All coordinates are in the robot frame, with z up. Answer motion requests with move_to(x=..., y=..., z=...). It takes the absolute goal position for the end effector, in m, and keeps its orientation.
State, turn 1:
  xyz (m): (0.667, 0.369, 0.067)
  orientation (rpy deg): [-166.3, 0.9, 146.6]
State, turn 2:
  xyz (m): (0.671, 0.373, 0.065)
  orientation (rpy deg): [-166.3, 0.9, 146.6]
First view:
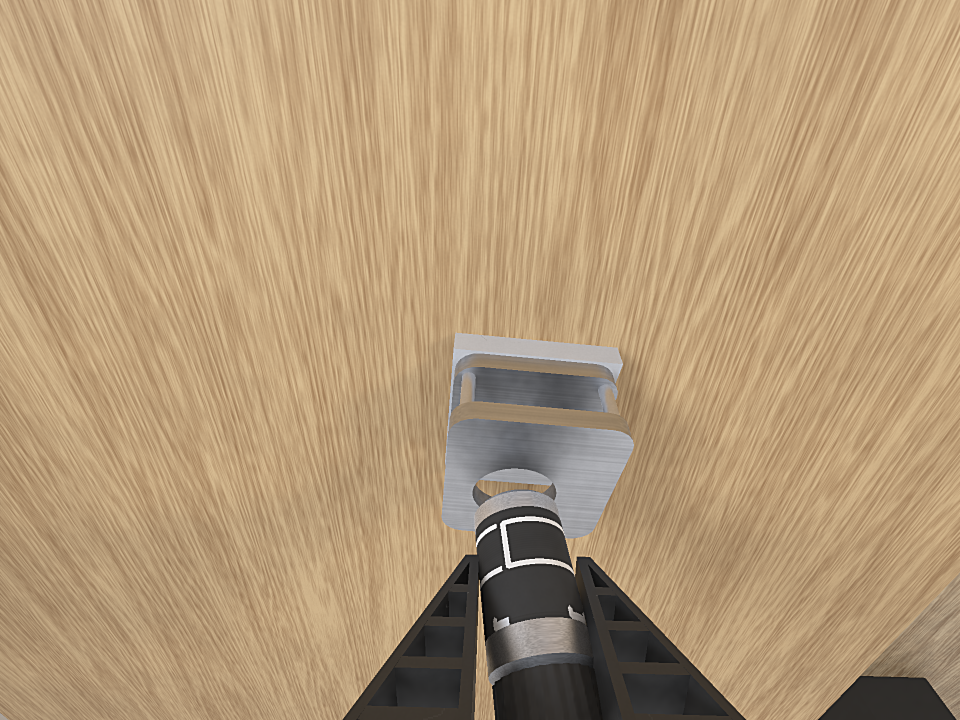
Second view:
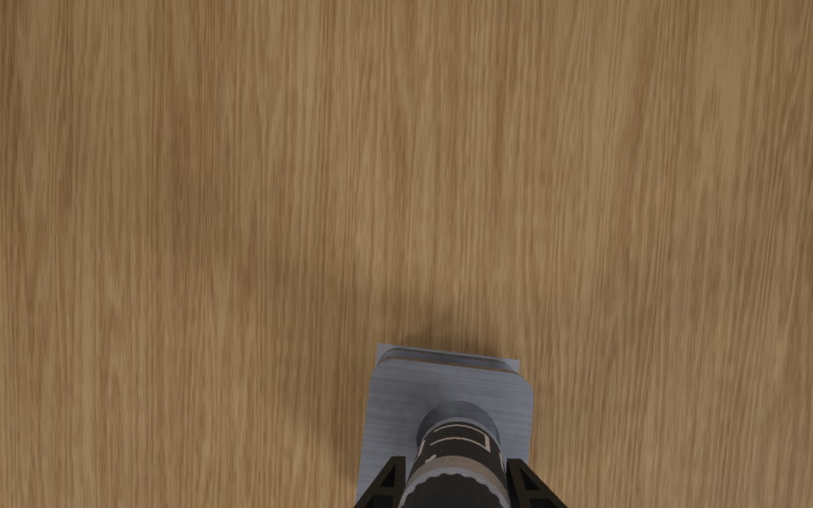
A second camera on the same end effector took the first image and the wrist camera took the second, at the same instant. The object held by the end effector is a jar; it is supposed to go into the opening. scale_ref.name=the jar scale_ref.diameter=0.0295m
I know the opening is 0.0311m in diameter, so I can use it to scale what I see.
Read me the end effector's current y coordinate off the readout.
0.373 m

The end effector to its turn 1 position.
move_to(x=0.667, y=0.369, z=0.067)

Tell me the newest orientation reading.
[-166.3, 0.9, 146.6]

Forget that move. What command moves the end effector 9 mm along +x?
move_to(x=0.680, y=0.373, z=0.065)
